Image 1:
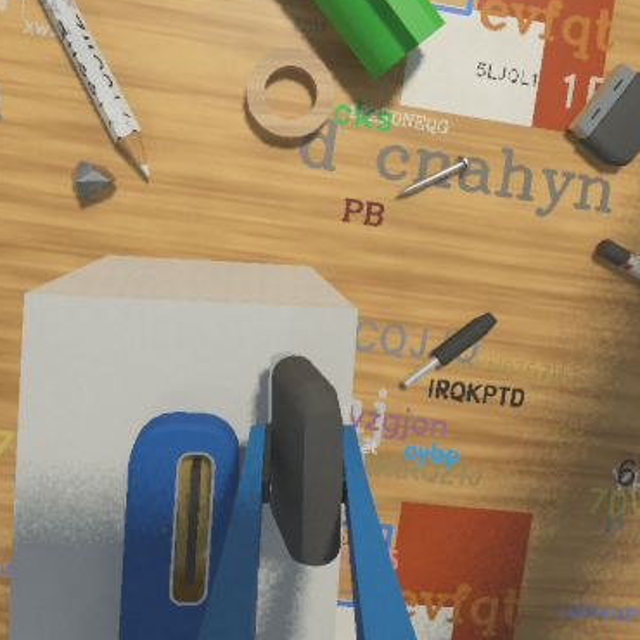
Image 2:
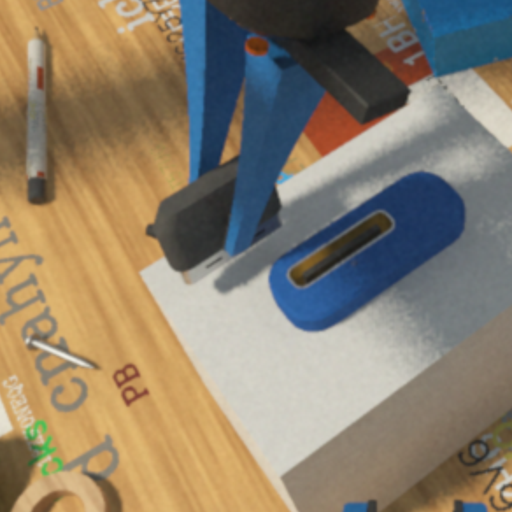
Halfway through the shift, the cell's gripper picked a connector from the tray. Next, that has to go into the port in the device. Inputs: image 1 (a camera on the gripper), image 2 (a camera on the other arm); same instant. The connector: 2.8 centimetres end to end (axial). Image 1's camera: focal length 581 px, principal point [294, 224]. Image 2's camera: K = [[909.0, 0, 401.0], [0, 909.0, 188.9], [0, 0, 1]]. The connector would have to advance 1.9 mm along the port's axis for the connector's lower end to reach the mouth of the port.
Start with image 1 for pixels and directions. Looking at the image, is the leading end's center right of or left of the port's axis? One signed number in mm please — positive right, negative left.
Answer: +21.5
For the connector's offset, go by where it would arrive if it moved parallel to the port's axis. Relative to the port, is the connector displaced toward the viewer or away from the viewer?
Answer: Toward the viewer
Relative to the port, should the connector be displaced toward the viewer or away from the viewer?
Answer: Away from the viewer
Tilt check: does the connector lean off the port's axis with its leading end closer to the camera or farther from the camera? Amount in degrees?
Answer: 4° closer
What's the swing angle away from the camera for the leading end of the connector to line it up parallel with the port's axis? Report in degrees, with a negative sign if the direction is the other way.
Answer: +4
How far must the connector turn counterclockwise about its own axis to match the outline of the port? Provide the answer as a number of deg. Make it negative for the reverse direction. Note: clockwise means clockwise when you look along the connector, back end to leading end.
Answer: -4
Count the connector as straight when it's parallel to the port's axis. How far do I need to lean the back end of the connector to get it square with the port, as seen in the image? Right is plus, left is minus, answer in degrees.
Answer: -11°
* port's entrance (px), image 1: [192, 529]
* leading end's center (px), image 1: [282, 423]
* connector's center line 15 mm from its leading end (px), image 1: [301, 455]
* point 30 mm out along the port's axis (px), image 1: [180, 621]
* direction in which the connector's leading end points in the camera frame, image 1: [-0.28, -0.12, 0.95]
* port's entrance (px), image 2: [341, 248]
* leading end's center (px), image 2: [232, 249]
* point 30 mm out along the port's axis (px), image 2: [330, 193]
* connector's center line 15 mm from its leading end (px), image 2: [219, 215]
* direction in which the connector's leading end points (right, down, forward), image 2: [0.12, 0.71, 0.70]
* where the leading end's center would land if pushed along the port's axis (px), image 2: [233, 253]
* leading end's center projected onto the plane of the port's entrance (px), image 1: [282, 420]
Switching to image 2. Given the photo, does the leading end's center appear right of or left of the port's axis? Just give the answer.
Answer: left
